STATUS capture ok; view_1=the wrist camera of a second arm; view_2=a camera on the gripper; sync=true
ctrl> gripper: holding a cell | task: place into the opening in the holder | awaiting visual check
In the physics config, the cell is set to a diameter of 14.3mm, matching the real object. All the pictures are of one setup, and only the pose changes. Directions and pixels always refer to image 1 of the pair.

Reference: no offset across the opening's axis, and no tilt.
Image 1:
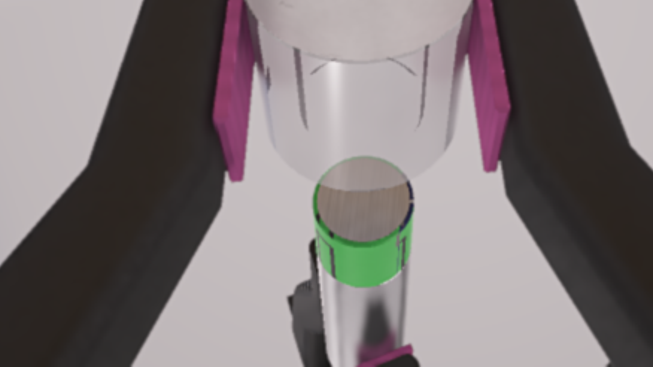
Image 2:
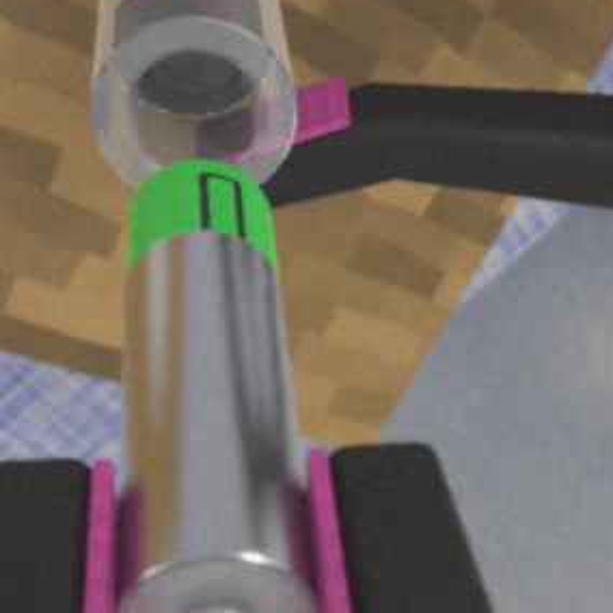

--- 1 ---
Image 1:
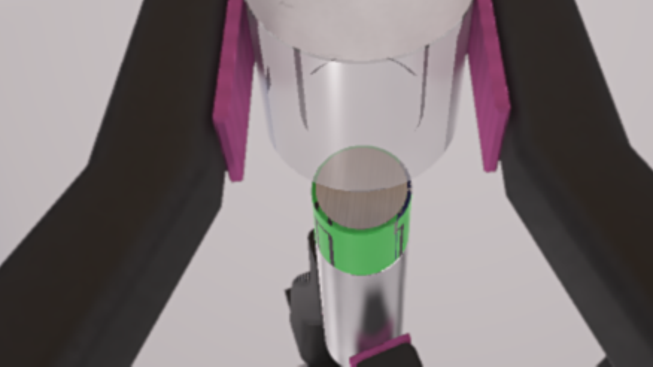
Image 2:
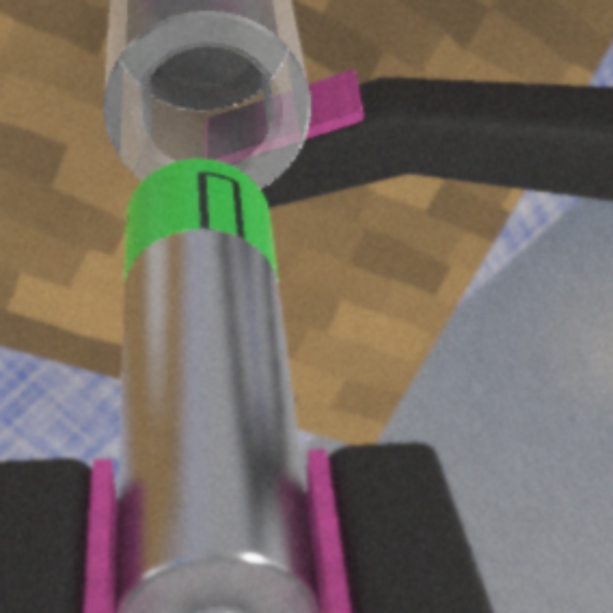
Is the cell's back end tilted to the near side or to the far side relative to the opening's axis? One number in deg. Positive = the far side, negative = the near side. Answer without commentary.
0
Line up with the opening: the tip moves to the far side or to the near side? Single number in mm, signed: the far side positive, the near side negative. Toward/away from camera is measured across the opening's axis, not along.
-2
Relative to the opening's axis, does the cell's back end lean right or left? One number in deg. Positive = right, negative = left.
0

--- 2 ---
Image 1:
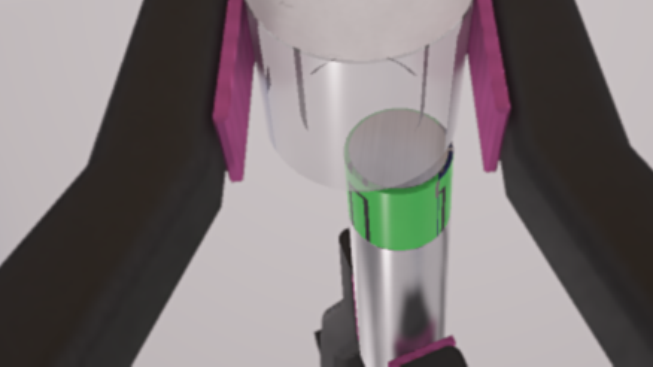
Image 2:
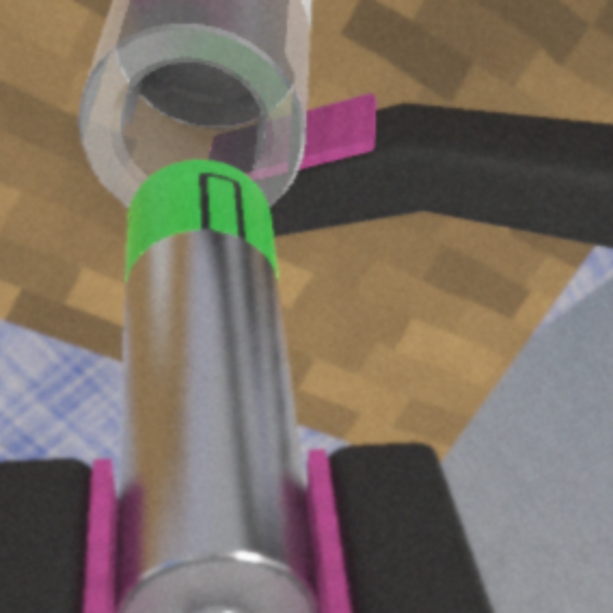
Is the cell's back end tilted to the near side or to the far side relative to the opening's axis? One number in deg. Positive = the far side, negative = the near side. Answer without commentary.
-6
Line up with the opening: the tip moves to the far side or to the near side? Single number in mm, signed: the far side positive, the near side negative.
0
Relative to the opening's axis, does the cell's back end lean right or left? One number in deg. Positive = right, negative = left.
2

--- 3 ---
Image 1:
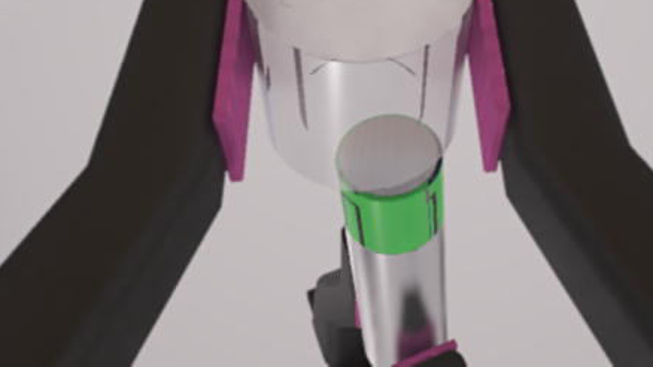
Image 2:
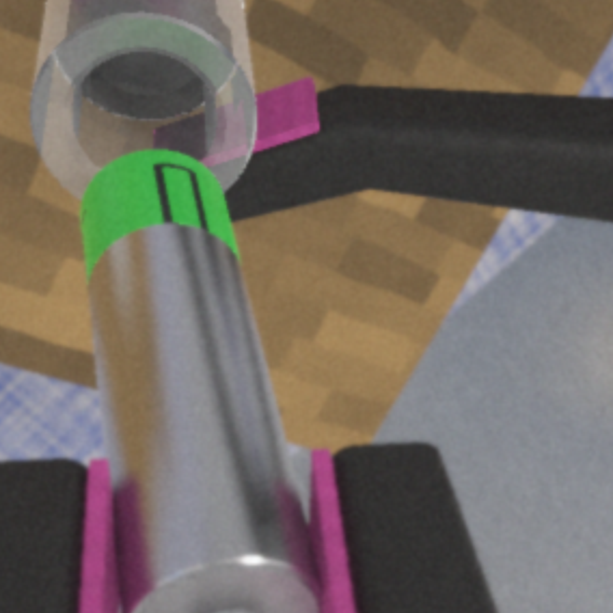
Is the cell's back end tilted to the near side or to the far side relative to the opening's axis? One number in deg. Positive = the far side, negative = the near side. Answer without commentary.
-5
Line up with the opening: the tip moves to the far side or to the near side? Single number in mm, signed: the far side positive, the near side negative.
-1
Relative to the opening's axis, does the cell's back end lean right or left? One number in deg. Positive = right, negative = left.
4

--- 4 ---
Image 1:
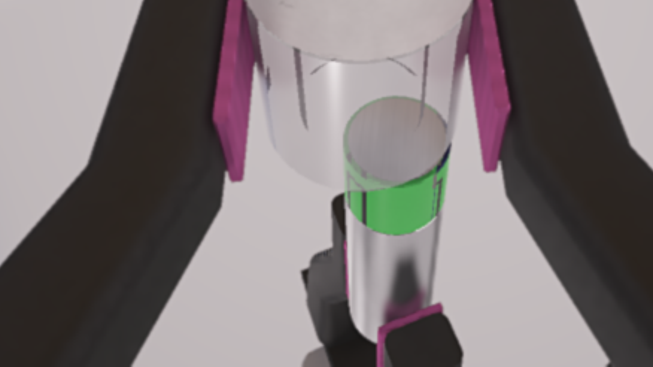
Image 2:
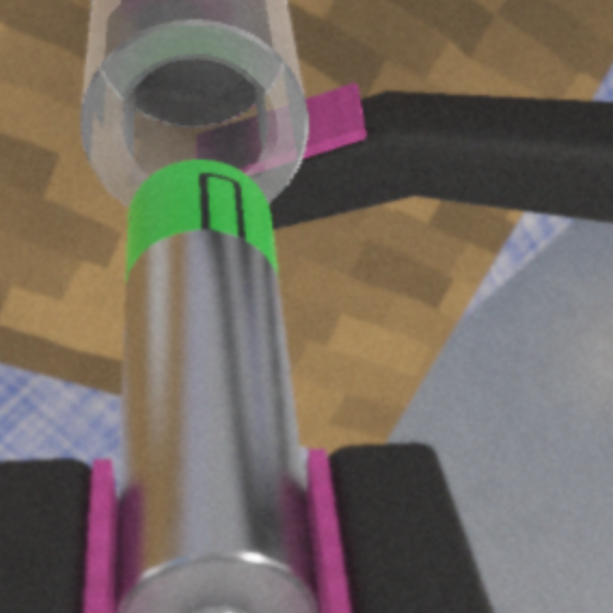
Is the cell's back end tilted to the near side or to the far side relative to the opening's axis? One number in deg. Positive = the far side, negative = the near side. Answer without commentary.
0
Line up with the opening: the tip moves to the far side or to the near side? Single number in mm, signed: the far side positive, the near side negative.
-2
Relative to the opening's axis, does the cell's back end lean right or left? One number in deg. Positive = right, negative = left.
0
